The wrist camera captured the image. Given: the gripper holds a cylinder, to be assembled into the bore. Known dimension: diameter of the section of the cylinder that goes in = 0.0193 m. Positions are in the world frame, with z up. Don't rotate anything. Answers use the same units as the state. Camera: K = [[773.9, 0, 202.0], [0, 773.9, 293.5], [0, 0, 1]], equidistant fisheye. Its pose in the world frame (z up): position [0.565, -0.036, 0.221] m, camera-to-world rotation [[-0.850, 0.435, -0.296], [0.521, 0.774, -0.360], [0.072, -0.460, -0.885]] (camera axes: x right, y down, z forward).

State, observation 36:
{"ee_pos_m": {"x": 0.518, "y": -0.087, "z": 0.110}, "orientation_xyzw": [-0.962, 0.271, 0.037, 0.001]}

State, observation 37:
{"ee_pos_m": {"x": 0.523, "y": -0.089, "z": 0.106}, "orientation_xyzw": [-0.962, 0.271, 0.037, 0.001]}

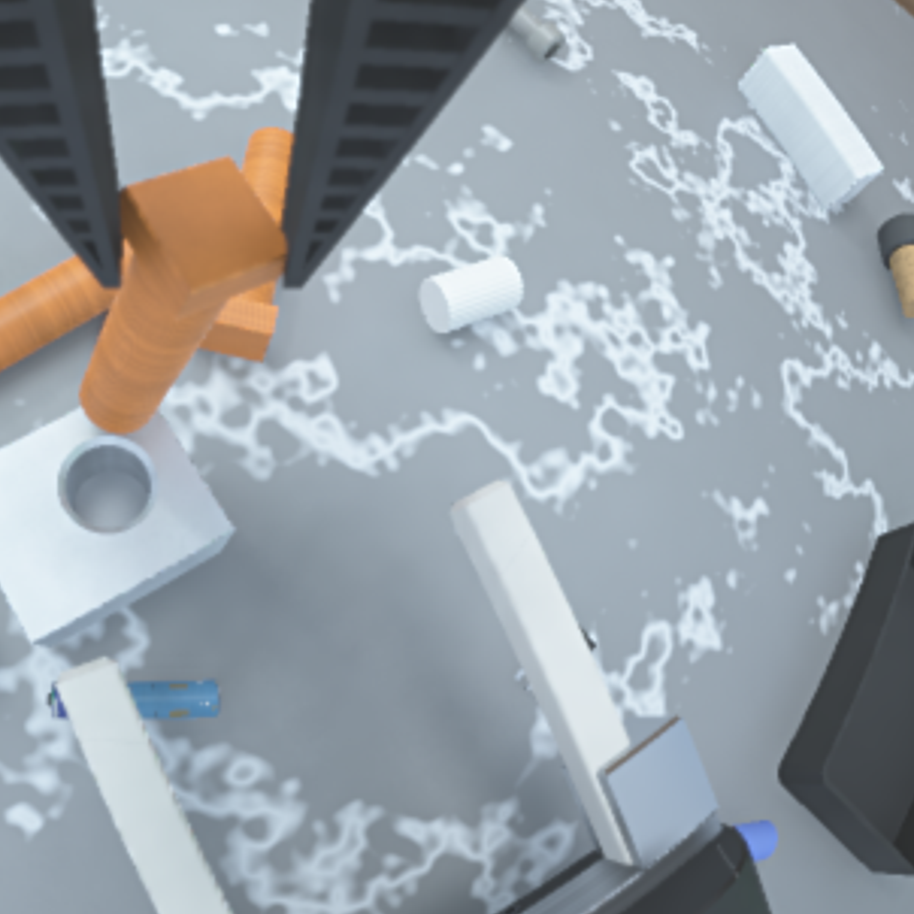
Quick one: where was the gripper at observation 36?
{"x": 0.518, "y": -0.087, "z": 0.110}

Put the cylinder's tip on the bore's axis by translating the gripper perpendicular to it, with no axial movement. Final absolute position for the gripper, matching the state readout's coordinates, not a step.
{"x": 0.535, "y": -0.072, "z": 0.106}

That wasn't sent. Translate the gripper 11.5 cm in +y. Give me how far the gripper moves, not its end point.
{"x": 0.000, "y": 0.115, "z": 0.000}
